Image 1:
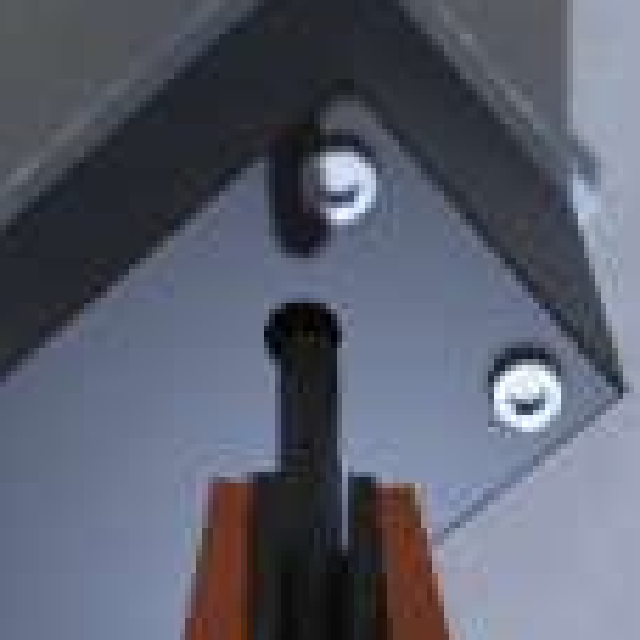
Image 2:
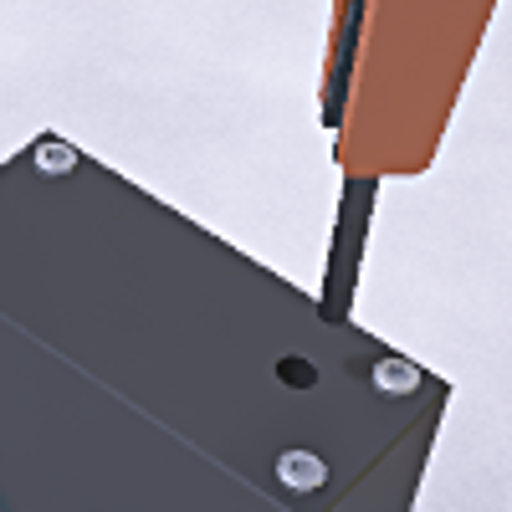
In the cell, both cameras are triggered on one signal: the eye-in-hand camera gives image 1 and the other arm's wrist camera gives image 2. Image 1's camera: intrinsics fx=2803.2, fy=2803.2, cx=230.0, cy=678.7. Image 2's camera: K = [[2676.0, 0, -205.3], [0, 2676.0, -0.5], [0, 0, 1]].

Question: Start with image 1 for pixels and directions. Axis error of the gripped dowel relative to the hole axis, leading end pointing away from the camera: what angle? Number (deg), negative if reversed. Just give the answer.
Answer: -3
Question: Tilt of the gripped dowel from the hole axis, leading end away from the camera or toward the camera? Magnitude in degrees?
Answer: toward, 3 degrees
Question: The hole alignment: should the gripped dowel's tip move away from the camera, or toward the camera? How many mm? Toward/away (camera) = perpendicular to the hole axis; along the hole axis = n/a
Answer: away, 2.4 mm
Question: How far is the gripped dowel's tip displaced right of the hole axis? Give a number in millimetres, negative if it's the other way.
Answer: 0.4
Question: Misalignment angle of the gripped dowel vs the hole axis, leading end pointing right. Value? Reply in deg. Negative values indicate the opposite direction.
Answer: 0
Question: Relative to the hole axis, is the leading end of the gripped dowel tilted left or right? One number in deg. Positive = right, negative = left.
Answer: 0
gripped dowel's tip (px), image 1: (308, 359)
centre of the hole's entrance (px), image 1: (302, 336)
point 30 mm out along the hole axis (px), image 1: (304, 495)
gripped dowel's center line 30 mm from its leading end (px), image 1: (309, 554)
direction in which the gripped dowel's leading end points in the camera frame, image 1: [0.02, -0.50, 0.87]
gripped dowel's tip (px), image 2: (333, 312)
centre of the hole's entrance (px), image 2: (297, 371)
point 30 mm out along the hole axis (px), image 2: (343, 205)
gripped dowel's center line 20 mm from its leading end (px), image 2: (357, 199)
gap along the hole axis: 11.3 mm
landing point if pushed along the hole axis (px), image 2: (316, 372)
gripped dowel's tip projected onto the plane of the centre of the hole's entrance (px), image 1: (307, 306)
